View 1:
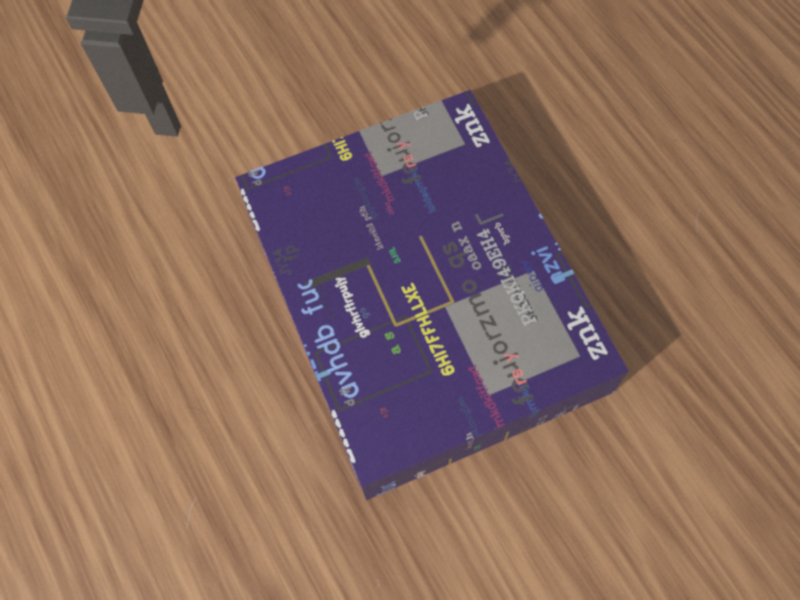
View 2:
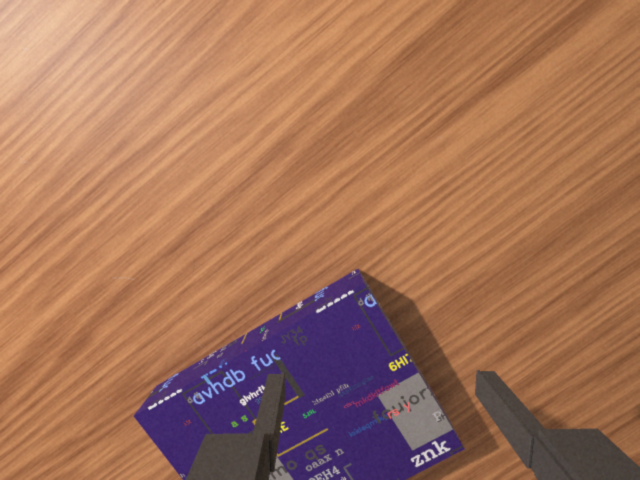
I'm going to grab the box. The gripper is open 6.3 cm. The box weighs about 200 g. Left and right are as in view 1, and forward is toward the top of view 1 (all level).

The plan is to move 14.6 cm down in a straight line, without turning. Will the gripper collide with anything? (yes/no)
yes
